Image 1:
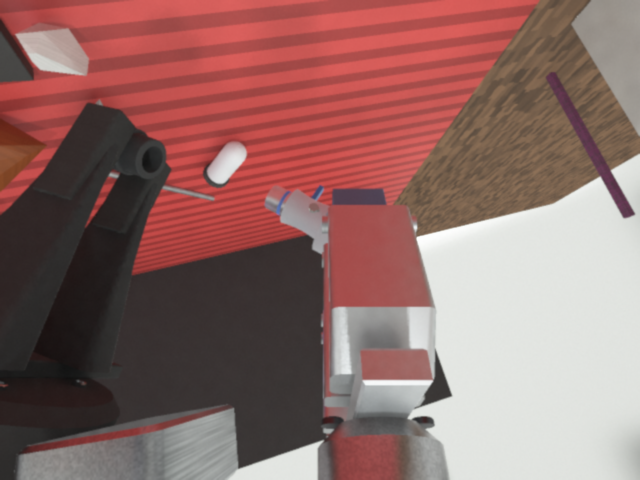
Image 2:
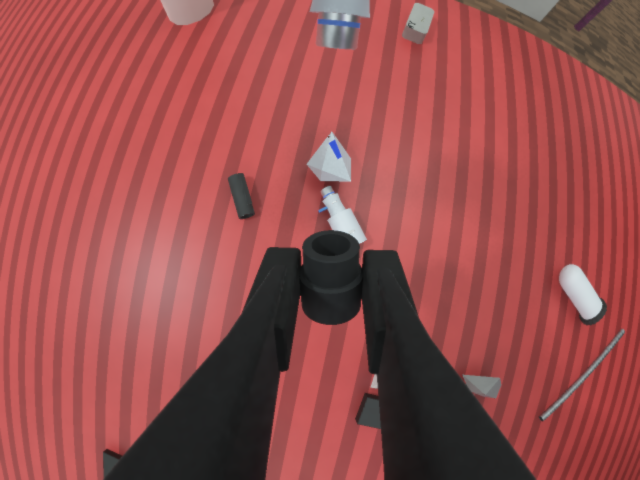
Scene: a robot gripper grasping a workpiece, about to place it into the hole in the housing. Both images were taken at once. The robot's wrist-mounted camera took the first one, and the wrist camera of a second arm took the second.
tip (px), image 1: (271, 196)
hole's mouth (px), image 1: (152, 159)
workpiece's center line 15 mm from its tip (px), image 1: (305, 214)
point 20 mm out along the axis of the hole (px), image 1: (192, 175)
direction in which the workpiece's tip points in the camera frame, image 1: [-0.87, -0.46, 0.16]
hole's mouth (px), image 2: (331, 244)
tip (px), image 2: (336, 47)
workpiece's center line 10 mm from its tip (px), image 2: (340, 7)
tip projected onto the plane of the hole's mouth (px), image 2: (336, 236)
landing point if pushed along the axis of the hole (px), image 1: (160, 153)
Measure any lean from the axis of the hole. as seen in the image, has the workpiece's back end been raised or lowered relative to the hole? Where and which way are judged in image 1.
it's been lowered.
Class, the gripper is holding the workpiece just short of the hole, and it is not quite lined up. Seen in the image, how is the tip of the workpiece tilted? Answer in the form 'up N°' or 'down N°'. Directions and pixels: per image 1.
up 6°
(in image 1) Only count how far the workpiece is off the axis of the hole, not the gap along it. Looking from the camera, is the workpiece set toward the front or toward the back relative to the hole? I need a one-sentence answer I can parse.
It is set toward the back.
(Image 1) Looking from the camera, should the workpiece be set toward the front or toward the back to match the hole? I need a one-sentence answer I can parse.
It should be set toward the front.
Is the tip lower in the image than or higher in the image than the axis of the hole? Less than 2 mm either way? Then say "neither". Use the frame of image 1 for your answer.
higher
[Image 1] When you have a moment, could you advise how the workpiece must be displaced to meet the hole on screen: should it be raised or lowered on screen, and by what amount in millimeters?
Lowered, 3.5 mm
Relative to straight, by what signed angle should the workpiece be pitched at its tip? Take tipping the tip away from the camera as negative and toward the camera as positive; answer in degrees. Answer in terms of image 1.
-4°
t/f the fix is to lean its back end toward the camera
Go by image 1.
true
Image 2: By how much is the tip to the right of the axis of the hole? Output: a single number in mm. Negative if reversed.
1.6
